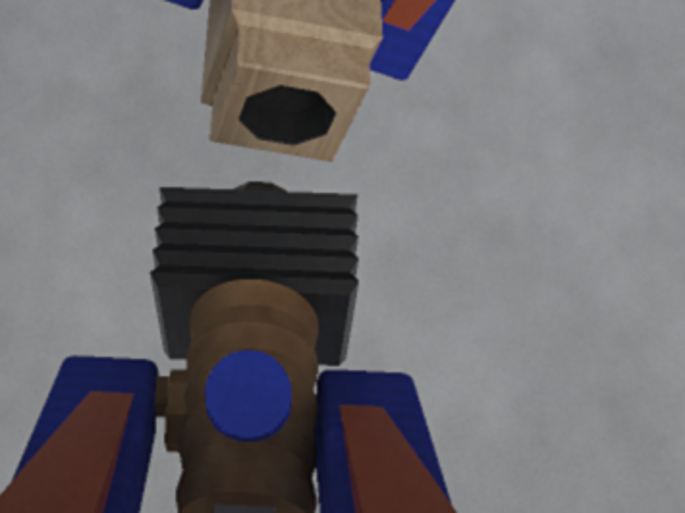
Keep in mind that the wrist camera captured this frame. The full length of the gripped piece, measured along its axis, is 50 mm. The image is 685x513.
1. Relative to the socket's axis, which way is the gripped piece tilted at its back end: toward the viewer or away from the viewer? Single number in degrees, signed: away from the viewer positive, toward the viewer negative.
5.7
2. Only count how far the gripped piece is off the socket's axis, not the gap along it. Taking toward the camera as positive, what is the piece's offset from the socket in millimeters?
5.3 mm
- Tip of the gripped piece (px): (260, 194)
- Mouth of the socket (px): (287, 116)
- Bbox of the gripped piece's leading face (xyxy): [234, 181, 286, 206]
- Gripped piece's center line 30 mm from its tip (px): (248, 453)
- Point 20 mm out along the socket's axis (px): (284, 247)
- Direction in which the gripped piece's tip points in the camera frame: [0.04, -0.78, 0.63]
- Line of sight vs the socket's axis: 52.7°
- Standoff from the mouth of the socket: 15.9 mm
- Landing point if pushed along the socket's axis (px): (264, 90)
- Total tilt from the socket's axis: 5.7°
